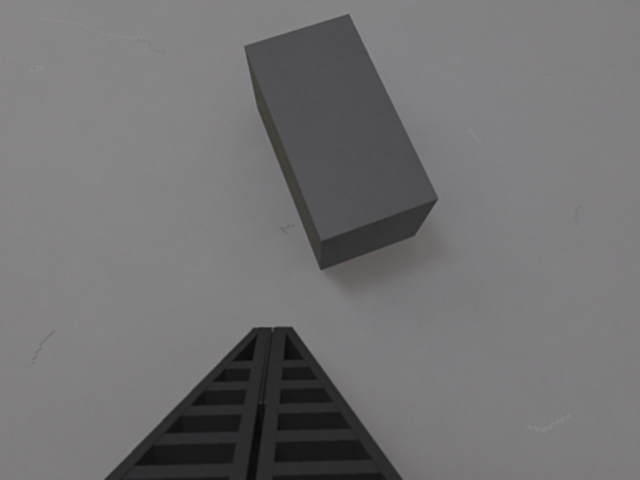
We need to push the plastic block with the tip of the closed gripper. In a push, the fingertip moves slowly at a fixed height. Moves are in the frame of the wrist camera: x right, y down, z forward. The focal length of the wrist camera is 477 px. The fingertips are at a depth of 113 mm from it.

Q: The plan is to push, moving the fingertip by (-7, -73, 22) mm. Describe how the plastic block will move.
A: It slides, and turns clockwise by about 10° (seen from above).

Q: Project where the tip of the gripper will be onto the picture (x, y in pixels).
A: (258, 77)

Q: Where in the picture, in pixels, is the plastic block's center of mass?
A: (334, 146)

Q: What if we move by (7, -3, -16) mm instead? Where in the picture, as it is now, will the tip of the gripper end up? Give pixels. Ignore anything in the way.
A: (302, 353)
